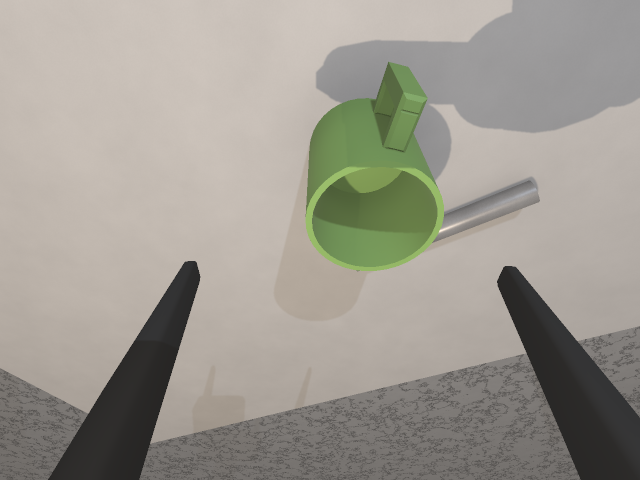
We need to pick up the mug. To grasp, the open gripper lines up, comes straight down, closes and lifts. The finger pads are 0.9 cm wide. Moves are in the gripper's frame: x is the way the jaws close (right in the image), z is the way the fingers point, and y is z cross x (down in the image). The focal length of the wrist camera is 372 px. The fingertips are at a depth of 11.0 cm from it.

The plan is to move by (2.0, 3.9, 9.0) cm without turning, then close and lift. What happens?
It's held firmly, and lifts cleanly.

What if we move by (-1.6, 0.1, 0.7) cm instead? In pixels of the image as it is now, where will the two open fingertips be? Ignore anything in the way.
(152, 253) and (439, 258)

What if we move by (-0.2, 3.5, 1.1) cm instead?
(218, 315) and (454, 319)

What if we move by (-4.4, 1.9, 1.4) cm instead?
(94, 276) and (344, 280)

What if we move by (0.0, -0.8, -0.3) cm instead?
(190, 258) and (513, 263)
